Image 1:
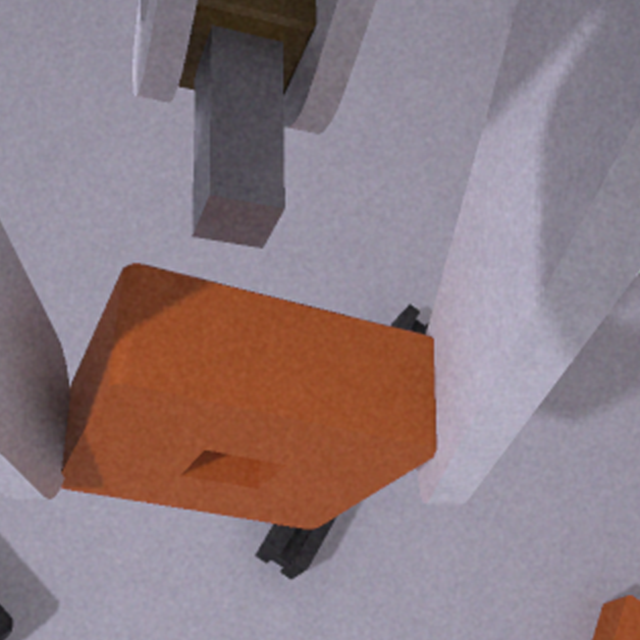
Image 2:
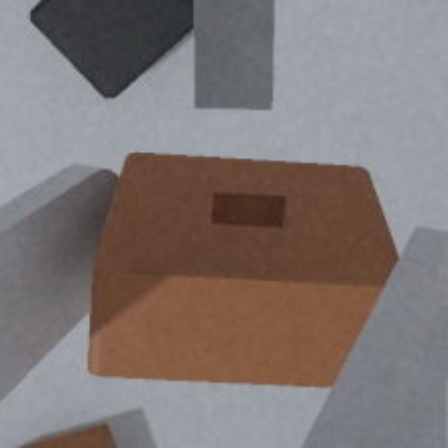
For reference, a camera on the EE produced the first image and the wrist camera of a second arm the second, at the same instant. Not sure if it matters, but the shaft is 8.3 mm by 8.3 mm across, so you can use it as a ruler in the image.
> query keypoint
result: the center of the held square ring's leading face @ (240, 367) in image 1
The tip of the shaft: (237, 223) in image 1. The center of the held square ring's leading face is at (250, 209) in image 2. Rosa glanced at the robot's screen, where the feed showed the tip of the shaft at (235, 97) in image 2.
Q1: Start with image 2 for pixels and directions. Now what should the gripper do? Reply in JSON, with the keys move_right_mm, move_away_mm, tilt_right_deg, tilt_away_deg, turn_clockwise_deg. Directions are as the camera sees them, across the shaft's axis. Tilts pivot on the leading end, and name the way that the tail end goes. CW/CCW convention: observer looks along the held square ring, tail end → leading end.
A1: {"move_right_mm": -1.8, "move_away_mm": -4.3, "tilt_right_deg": 4, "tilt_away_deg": 0, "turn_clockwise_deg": -4}
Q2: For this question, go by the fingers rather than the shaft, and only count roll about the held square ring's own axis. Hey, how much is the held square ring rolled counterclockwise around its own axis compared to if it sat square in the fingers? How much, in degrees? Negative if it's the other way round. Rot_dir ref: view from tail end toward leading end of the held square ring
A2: -22
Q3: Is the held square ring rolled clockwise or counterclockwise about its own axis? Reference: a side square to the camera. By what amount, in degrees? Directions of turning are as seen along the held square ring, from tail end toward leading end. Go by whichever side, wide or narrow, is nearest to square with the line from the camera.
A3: clockwise, 3°
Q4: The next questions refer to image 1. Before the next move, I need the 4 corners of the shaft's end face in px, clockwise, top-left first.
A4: (209, 194), (285, 208), (263, 248), (192, 236)
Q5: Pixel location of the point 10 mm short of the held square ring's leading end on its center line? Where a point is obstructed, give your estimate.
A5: (233, 452)
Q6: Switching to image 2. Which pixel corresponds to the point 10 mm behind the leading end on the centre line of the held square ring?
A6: (243, 287)
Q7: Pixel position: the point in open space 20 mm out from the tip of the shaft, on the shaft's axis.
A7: (234, 265)
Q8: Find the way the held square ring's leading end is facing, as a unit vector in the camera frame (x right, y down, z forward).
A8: [0.09, -0.98, -0.18]
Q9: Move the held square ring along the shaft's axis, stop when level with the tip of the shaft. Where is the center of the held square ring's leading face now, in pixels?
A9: (251, 86)
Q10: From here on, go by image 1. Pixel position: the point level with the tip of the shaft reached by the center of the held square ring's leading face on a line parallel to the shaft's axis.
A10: (240, 246)
